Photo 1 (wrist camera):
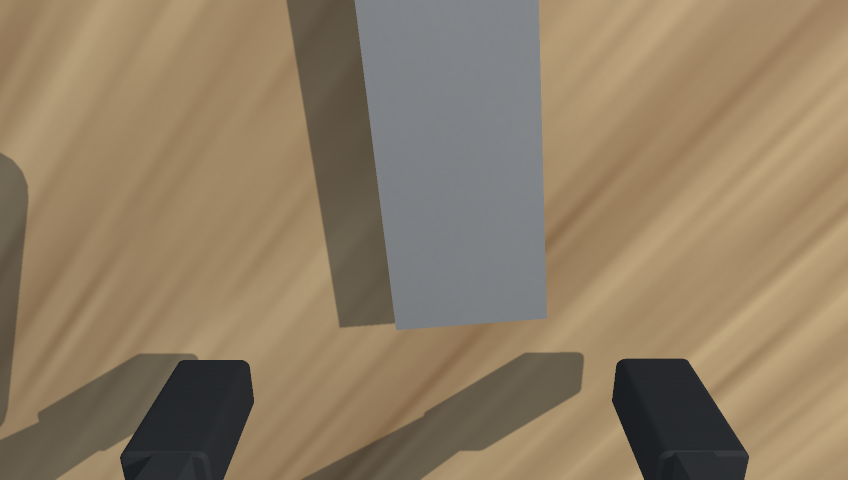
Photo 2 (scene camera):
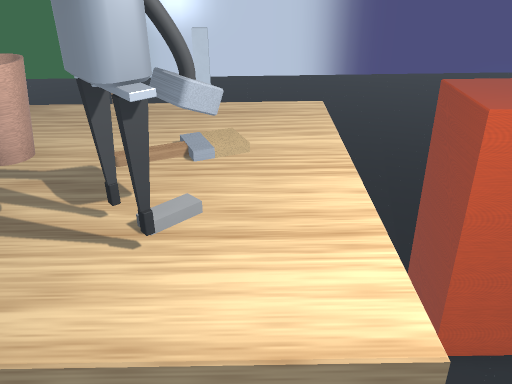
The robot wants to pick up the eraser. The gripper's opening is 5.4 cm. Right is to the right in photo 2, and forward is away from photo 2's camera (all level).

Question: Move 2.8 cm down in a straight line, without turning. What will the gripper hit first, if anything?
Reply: The table
